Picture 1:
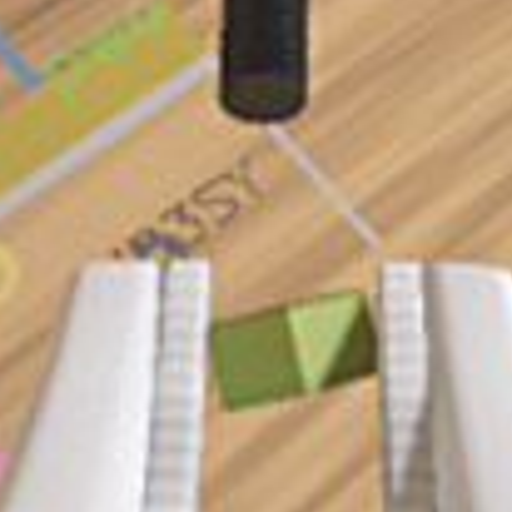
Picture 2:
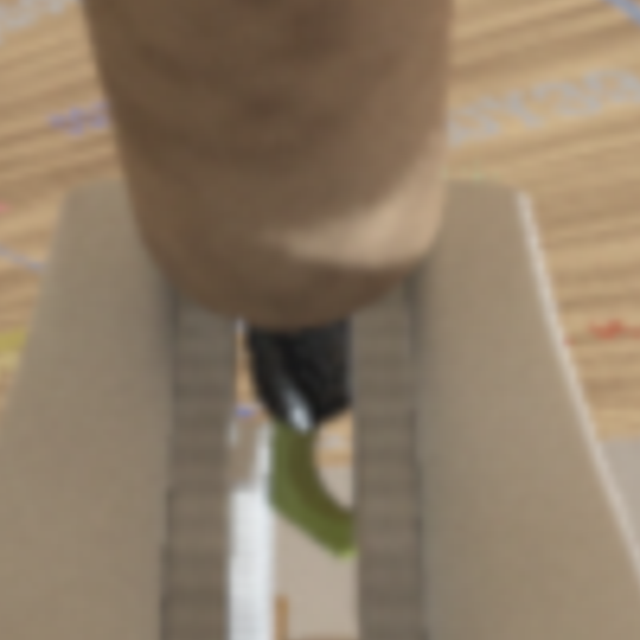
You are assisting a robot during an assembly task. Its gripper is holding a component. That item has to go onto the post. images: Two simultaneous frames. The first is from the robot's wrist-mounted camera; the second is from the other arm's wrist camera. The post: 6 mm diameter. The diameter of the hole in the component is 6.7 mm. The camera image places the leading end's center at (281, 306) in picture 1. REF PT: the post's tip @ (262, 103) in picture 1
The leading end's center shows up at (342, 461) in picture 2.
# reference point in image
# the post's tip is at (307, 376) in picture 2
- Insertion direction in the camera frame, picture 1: [0.00, -0.85, 0.53]
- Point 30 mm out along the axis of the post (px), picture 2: (324, 549)
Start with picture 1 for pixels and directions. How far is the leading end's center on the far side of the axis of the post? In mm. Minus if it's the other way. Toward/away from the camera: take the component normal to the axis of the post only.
0.4
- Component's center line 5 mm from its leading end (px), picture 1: (301, 388)
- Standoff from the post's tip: 13.9 mm
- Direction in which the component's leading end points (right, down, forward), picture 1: [-0.24, -0.97, 0.10]
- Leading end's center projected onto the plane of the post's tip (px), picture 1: (285, 107)
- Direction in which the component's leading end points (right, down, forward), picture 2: [-0.34, -0.17, -0.93]
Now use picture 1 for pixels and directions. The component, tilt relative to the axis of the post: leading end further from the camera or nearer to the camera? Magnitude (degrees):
25° nearer
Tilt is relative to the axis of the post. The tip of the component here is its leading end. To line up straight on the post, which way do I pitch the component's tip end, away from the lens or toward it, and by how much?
Away from the lens, 25°
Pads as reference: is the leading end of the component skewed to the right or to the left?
Left
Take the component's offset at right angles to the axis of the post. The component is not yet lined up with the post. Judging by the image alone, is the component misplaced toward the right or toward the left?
Toward the right
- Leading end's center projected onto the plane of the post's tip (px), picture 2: (336, 371)
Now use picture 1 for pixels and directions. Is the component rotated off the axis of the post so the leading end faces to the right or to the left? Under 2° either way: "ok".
Left
